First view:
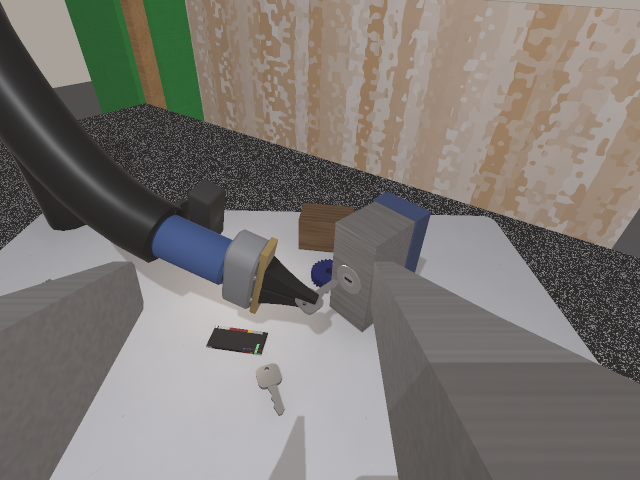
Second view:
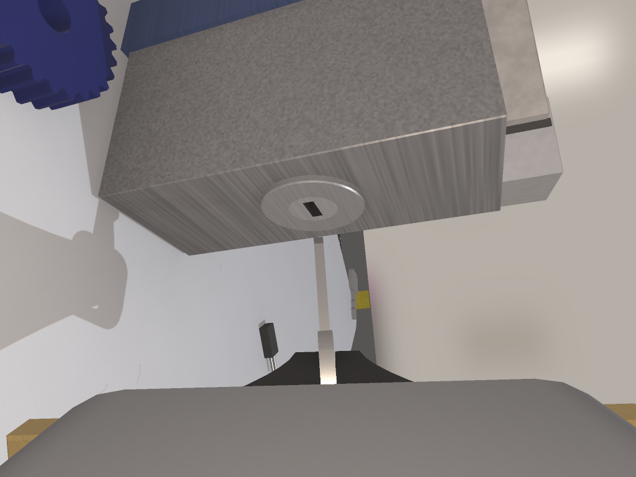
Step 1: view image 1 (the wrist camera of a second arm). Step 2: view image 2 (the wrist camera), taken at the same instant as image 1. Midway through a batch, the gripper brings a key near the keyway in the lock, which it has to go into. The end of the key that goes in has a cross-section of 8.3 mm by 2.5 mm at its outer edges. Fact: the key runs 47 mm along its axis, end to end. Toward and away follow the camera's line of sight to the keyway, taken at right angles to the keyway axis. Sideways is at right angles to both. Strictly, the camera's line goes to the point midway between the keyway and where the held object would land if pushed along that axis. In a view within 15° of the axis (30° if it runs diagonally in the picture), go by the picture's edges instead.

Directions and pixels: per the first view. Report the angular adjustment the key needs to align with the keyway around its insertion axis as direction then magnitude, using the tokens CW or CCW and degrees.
CCW 17
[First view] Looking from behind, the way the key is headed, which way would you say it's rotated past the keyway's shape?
Clockwise.
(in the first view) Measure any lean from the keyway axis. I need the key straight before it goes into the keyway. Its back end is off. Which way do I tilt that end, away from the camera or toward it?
Away from the camera.
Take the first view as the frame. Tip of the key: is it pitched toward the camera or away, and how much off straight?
Away, 4°
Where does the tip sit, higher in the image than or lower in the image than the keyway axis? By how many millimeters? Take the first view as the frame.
4.1 mm higher
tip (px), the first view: (337, 281)
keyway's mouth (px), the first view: (348, 280)
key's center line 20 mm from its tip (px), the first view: (322, 292)
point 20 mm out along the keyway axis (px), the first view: (333, 290)
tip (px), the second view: (318, 239)
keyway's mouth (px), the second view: (313, 209)
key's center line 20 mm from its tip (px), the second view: (323, 310)
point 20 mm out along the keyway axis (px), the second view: (313, 274)
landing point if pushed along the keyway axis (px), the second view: (318, 202)
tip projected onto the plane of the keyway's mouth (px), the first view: (345, 276)
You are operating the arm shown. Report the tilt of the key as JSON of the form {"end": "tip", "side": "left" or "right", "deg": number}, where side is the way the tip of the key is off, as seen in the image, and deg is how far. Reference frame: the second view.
{"end": "tip", "side": "left", "deg": 3}
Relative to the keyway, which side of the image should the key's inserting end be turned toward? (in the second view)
Right
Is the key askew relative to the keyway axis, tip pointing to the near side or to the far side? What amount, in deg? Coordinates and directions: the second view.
2 deg to the near side
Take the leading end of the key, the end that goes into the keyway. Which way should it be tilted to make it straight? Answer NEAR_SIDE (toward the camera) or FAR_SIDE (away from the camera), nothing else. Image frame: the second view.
FAR_SIDE
